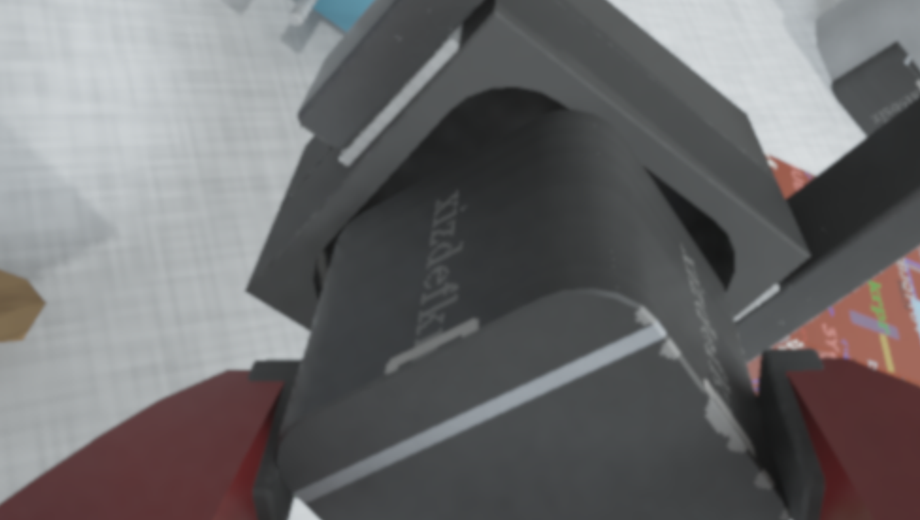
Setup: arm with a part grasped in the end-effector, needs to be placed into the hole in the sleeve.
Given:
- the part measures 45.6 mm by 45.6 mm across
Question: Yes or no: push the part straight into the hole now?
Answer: No. Turn the part 18° anticlockwise, as seen from its back end. Then slide it straight in.
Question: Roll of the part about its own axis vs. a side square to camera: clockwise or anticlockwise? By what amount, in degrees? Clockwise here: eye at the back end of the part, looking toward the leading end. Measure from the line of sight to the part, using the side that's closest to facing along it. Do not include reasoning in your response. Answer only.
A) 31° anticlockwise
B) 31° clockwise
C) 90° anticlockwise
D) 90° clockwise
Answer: A
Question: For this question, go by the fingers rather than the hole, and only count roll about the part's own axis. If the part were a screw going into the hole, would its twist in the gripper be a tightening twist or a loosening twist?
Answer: It would be a loosening twist of 31 degrees.
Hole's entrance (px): (522, 275)
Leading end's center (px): (534, 281)
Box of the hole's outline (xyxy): [284, 55, 767, 451]
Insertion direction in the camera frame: [0.02, -0.45, 0.89]
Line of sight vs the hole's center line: 37°
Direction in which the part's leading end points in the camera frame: [0.02, -0.45, 0.89]
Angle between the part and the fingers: 1°
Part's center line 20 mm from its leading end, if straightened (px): (535, 380)
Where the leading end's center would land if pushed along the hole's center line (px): (533, 266)
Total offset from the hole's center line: 2.4 mm
